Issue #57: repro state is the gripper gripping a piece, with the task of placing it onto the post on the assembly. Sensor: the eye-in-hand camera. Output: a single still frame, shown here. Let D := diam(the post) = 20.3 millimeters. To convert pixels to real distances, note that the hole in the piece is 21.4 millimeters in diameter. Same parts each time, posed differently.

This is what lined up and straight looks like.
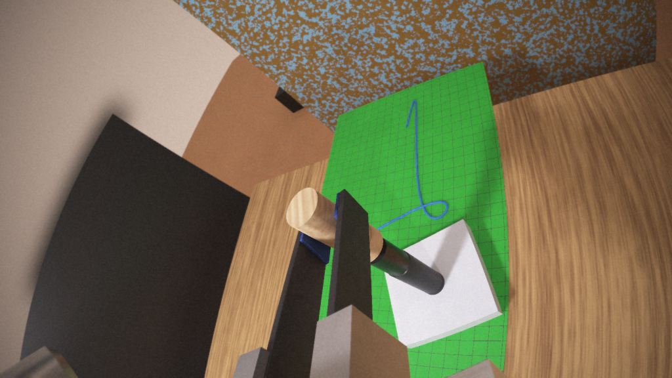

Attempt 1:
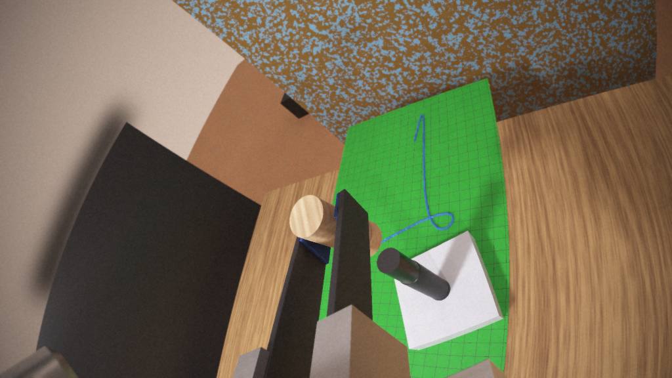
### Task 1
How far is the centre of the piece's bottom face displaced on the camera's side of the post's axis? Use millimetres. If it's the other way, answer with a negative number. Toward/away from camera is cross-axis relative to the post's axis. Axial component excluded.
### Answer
0.4
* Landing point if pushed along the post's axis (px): (391, 255)

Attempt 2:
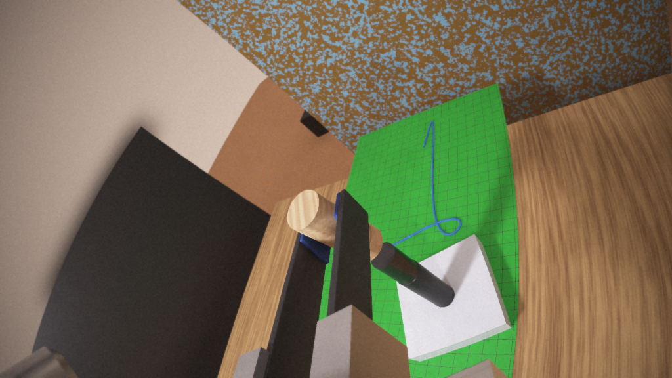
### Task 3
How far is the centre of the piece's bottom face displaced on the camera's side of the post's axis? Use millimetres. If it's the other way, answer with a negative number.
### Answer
0.4
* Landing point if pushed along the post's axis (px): (383, 255)

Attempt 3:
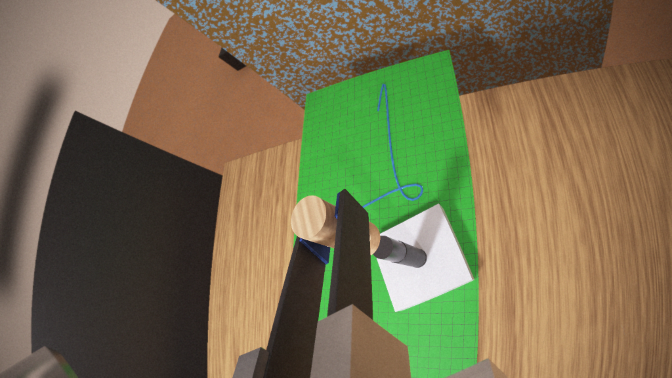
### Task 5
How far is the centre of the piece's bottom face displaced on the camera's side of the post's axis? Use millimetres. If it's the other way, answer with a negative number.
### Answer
11.5
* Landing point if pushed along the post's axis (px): (394, 249)

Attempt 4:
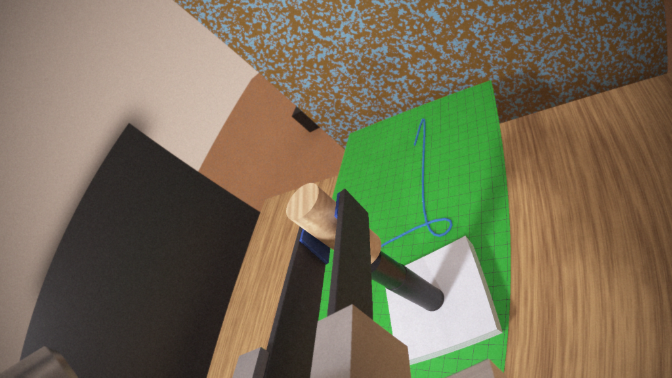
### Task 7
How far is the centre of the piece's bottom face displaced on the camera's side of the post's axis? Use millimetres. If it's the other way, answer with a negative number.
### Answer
1.6
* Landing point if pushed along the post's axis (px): (373, 255)

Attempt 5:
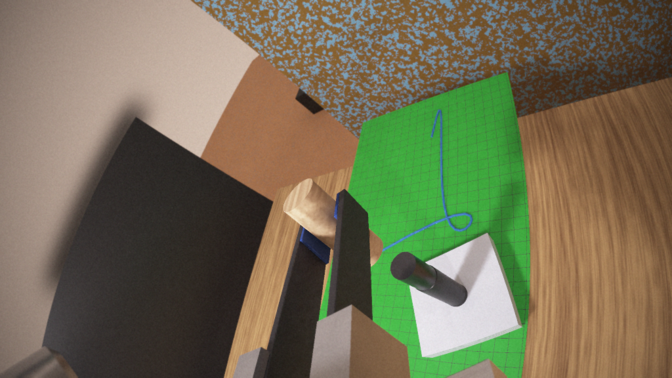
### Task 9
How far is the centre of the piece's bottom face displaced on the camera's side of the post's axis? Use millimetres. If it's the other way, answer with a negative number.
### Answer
-5.9
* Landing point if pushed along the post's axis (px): (393, 267)
